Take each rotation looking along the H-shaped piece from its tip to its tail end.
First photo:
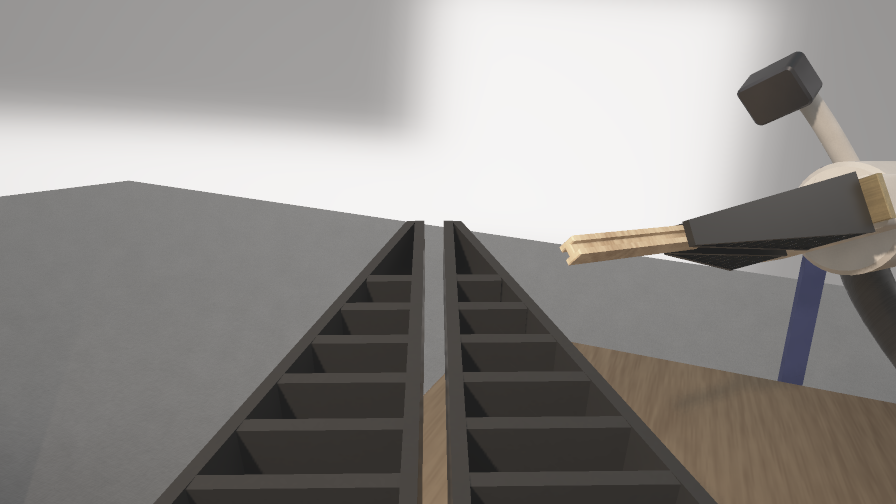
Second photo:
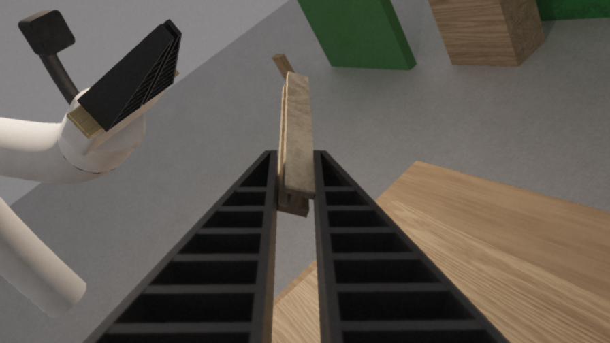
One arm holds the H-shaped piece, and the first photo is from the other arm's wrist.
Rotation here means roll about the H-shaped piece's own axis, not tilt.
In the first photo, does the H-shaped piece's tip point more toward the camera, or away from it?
toward
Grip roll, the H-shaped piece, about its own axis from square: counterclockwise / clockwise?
counterclockwise
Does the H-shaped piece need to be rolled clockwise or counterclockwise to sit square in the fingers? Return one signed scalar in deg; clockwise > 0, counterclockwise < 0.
+17
